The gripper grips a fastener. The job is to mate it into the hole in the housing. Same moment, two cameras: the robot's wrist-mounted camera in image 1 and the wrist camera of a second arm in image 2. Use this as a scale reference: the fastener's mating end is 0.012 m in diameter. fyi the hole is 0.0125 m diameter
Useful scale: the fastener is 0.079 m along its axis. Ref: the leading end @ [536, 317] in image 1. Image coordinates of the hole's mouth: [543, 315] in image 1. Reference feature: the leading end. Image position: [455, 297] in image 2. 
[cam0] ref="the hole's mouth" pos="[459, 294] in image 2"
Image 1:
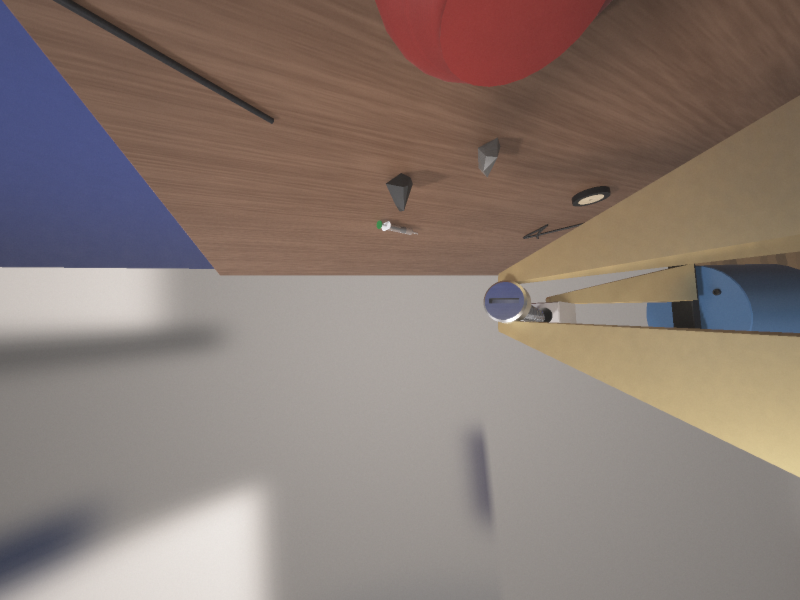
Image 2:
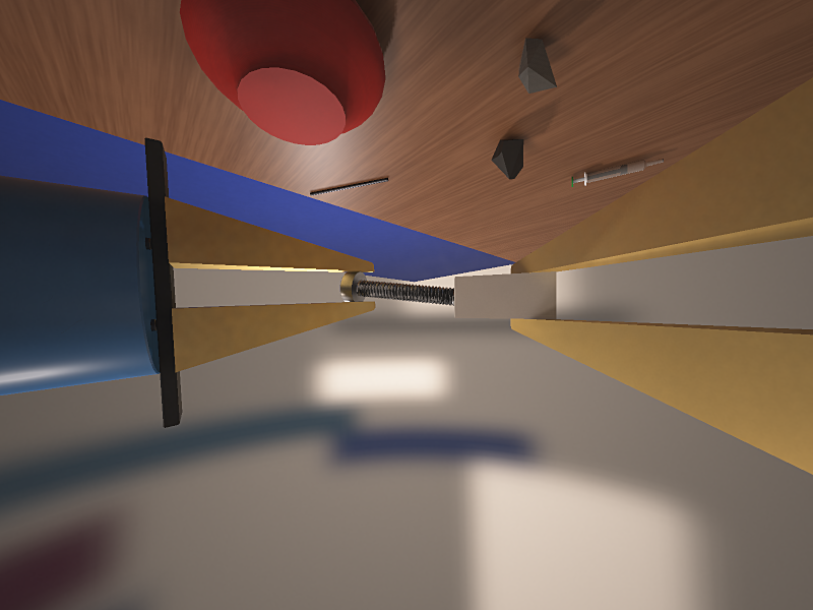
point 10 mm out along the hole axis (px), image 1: [539, 315]
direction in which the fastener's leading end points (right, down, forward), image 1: [0.61, 0.15, 0.78]
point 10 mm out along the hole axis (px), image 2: [443, 295]
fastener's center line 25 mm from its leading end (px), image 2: [418, 293]
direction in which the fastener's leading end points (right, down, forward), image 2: [0.93, 0.11, -0.34]
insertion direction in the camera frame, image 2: [0.90, 0.00, -0.44]
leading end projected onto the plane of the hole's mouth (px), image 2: [460, 296]
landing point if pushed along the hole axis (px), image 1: [537, 317]

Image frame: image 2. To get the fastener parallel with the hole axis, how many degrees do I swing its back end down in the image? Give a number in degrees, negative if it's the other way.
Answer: 6

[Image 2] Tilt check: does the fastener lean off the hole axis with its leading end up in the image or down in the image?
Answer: down

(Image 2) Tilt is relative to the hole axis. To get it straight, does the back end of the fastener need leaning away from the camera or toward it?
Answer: Away from the camera

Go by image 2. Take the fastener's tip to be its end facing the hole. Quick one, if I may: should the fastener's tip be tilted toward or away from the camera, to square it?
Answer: Toward

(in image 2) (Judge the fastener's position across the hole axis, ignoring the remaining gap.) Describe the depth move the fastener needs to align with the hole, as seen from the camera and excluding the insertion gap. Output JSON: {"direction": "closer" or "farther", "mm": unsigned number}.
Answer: {"direction": "closer", "mm": 4.0}

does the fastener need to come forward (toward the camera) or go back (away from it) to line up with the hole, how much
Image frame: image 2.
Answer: forward, 4.0 mm

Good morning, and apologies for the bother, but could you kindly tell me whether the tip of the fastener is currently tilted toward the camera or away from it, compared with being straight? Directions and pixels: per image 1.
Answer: Away

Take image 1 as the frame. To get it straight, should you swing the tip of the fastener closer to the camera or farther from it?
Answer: closer
